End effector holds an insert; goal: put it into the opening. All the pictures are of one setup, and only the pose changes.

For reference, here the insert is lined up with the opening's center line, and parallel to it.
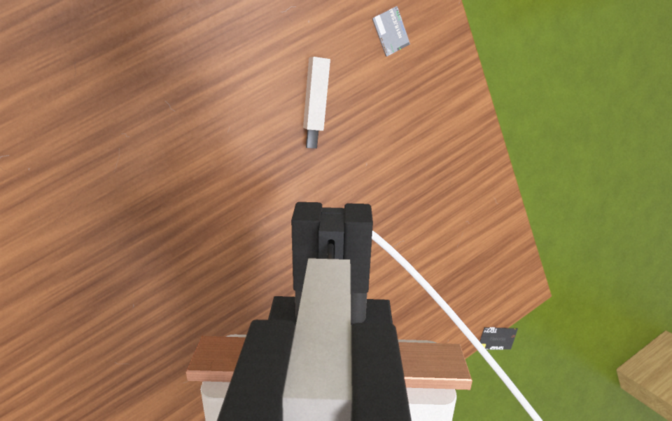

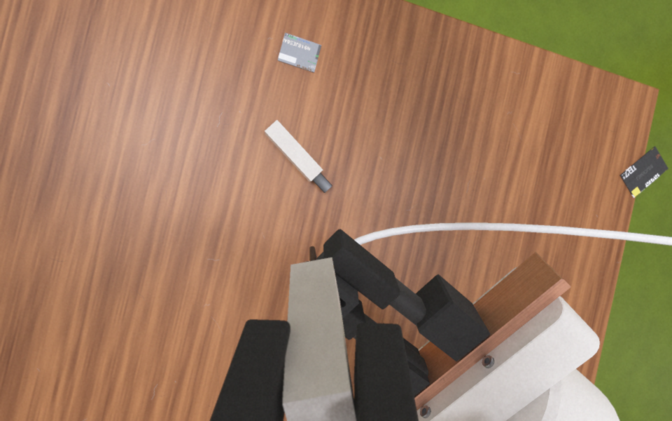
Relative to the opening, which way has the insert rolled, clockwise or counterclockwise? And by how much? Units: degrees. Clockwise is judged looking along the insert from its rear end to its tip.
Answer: clockwise, 38°

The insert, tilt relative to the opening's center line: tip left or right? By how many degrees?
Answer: left, 4°

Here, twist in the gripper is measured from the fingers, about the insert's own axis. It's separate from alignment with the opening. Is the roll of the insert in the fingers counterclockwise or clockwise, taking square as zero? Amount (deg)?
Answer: counterclockwise, 10°

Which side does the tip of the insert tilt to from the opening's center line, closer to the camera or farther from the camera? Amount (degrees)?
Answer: 0°

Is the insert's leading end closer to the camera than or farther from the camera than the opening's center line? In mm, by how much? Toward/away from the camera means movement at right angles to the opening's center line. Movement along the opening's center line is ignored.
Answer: closer, 15 mm

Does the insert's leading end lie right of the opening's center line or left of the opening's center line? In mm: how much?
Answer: left, 8 mm

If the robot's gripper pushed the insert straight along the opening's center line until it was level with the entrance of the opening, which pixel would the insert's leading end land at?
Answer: [314, 258]

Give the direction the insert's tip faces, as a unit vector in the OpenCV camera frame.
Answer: [-0.08, -0.35, 0.93]

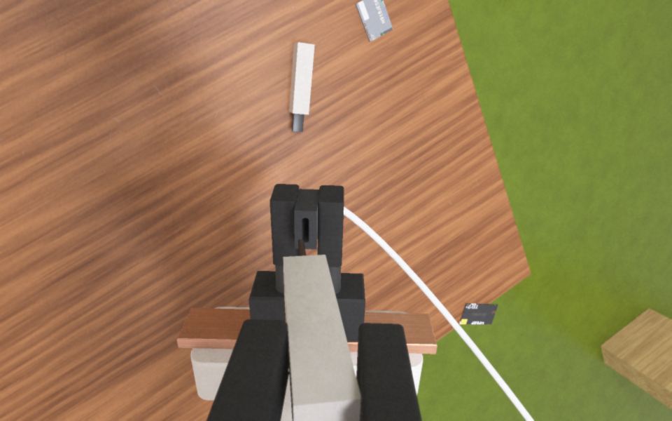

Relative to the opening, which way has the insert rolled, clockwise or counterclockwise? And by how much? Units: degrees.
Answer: 0°

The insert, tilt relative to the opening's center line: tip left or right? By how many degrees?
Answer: left, 9°

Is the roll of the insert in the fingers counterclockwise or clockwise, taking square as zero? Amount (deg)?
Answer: 0°

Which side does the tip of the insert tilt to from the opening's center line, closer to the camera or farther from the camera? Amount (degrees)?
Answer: farther, 2°

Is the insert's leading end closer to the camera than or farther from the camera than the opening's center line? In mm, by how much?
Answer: closer, 2 mm

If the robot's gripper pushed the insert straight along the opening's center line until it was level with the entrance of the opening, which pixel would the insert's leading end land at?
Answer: [305, 225]

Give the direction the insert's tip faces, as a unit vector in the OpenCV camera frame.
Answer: [-0.16, -0.40, 0.90]

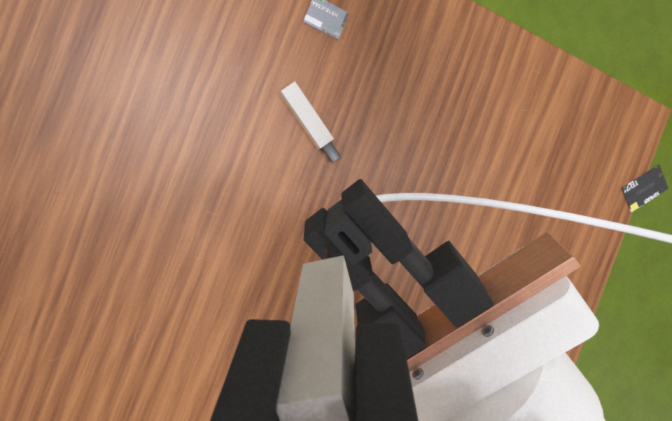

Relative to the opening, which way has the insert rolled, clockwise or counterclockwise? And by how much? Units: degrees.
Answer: clockwise, 26°

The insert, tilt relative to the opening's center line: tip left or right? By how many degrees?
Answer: 0°

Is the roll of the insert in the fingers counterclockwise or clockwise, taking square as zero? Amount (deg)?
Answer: counterclockwise, 15°

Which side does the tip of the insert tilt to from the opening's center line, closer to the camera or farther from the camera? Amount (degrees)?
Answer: 0°

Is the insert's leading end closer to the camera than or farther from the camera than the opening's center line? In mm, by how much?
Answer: farther, 2 mm

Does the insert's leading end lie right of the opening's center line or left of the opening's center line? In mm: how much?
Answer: left, 6 mm

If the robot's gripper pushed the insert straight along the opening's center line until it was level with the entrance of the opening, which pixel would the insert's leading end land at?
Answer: [331, 248]

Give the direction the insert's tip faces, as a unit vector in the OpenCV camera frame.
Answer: [0.01, -0.36, 0.93]

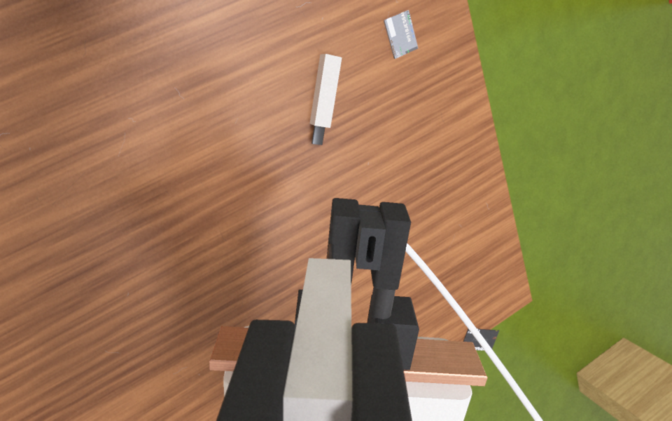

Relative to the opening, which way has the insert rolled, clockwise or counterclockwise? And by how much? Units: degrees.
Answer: counterclockwise, 3°

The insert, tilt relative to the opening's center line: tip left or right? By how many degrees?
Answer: right, 2°

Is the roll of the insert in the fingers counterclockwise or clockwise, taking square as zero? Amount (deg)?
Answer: clockwise, 1°

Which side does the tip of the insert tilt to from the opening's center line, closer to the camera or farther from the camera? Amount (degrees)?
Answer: farther, 1°

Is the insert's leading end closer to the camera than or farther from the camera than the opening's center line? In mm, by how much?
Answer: closer, 2 mm

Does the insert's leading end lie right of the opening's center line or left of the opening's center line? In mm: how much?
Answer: left, 14 mm

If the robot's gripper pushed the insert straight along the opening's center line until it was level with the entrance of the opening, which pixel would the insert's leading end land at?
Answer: [330, 248]

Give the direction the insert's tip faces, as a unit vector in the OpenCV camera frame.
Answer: [0.01, -0.36, 0.93]

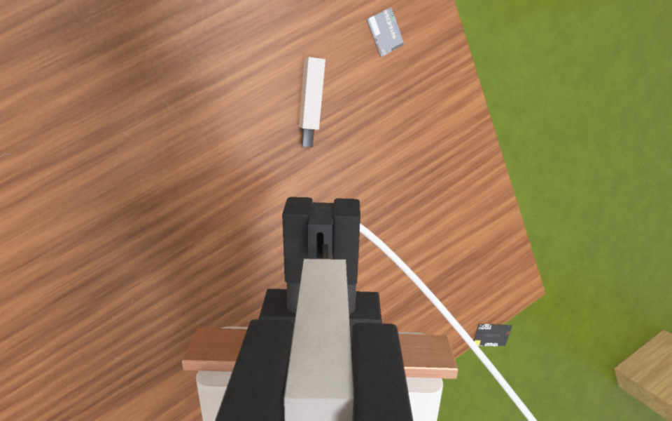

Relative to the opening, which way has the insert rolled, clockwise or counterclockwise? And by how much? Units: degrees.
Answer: 0°

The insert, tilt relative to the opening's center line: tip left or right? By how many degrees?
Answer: left, 2°

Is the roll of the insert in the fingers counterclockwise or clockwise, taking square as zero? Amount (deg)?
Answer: 0°

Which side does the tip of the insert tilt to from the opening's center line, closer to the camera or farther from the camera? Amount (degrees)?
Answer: 0°

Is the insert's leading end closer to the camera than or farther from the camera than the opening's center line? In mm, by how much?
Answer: closer, 1 mm

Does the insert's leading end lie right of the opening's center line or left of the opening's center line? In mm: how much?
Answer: right, 2 mm

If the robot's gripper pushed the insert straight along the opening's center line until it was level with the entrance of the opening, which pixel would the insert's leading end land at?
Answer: [326, 244]

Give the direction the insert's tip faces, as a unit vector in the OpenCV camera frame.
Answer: [-0.02, -0.36, 0.93]

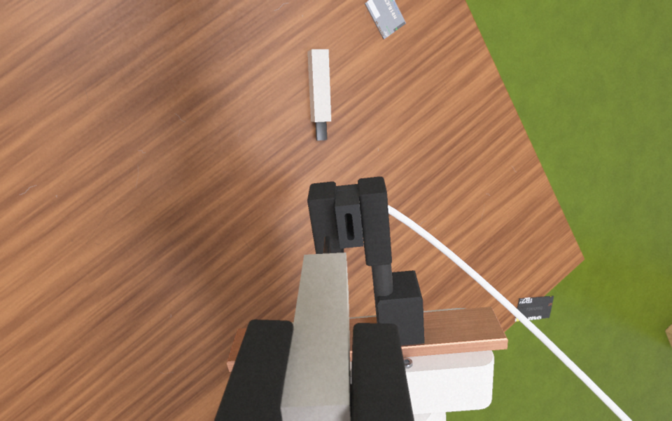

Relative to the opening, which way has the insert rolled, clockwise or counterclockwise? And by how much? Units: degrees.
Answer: clockwise, 3°

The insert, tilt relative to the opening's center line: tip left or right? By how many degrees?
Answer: left, 1°

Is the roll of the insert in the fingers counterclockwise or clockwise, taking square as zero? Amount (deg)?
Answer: counterclockwise, 5°

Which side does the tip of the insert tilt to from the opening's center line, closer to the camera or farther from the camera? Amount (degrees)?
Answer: closer, 3°

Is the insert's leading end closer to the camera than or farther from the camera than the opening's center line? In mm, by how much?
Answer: farther, 5 mm

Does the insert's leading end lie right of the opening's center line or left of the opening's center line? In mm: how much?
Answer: left, 7 mm

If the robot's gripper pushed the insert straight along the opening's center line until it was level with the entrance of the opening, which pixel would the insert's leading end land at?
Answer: [329, 237]

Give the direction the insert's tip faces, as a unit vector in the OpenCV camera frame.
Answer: [0.00, -0.42, 0.91]

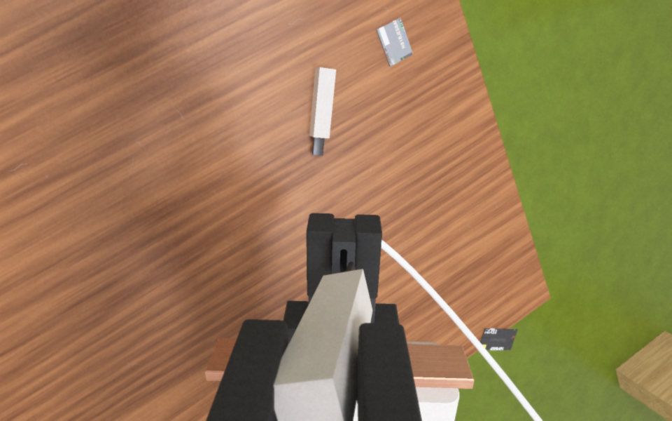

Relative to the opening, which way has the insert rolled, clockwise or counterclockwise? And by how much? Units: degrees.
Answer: counterclockwise, 15°

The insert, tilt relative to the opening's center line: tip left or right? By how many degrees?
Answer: right, 8°

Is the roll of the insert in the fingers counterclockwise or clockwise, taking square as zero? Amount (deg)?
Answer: counterclockwise, 15°

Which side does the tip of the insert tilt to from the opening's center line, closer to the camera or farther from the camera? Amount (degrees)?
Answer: farther, 8°

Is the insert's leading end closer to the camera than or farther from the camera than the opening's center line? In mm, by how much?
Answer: closer, 2 mm

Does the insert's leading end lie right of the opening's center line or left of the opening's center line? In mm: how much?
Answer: right, 4 mm

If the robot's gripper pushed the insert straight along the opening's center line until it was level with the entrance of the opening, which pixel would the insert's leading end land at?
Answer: [353, 257]

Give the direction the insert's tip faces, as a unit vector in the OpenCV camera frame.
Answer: [0.15, -0.24, 0.96]
